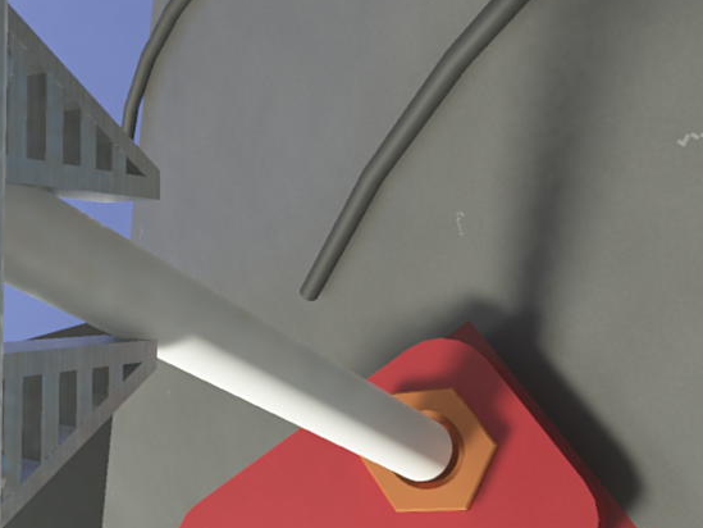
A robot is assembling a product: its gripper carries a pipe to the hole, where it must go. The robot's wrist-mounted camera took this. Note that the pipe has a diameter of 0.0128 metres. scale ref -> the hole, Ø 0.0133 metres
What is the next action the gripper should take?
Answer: Tilt the pipe's back end 6.6° toward the bottom of the picture and 12.3° to the near side, pivoting on its tip. Then push it straight in.
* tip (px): (421, 449)
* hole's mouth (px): (424, 449)
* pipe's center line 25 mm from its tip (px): (359, 415)
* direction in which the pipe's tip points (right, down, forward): [0.68, 0.37, 0.64]
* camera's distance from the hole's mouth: 19.5 cm
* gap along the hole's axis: 2 mm
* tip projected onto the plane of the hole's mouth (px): (423, 449)
